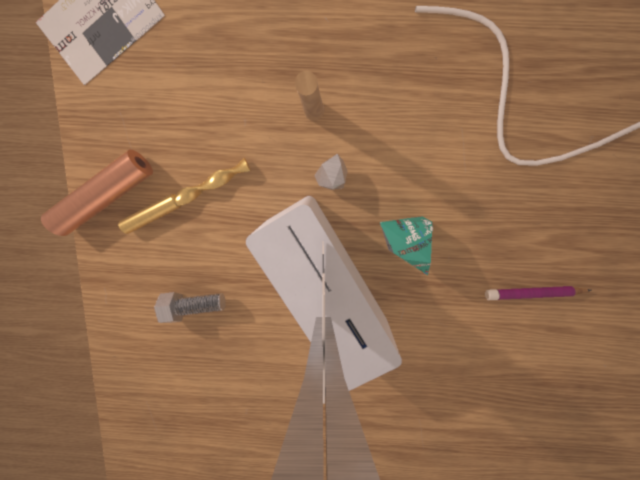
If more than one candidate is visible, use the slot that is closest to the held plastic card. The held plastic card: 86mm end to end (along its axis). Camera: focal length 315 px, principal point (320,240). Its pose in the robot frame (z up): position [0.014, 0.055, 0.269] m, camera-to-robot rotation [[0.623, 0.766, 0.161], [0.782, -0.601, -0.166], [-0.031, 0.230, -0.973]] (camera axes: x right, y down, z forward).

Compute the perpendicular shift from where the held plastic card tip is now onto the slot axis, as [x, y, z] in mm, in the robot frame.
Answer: [-15.9, 1.0, 0.0]
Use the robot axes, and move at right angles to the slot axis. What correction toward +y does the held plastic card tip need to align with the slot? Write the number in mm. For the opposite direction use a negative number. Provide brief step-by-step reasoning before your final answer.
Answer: Move to the right ≈ -10.7 mm, along [0.72, 0.70, 0.00]
Move away from the viewer ≈ -11.8 mm, along [0.70, -0.72, 0.00]
y: -10.7 × 0.7 + -11.8 × -0.72 = 1.0 mm
So: 1.0
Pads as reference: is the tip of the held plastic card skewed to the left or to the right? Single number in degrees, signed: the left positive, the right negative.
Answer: 0
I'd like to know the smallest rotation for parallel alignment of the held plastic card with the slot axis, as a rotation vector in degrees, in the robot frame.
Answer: [0, -2, 0]
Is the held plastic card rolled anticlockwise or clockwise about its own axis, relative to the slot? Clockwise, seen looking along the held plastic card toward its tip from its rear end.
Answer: clockwise
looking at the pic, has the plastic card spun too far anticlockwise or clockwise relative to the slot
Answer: clockwise
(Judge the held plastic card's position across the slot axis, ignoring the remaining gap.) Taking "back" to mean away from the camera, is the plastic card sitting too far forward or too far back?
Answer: too far back
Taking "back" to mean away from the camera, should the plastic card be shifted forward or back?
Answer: forward
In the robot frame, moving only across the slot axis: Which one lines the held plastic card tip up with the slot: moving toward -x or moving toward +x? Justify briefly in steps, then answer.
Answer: Move to the right ≈ -10.7 mm, along [0.72, 0.70, 0.00]
Move away from the viewer ≈ -11.8 mm, along [0.70, -0.72, 0.00]
x: -10.7 × 0.72 + -11.8 × 0.7 = -16.0 mm
So: -x
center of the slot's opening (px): (309,259)
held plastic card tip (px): (323,278)
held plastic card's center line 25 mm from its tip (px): (323,293)
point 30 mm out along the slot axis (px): (306,274)
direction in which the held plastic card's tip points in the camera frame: [0.01, -0.26, 0.97]
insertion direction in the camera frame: [0.03, -0.23, 0.97]
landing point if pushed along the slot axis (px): (323,277)
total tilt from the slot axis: 2°
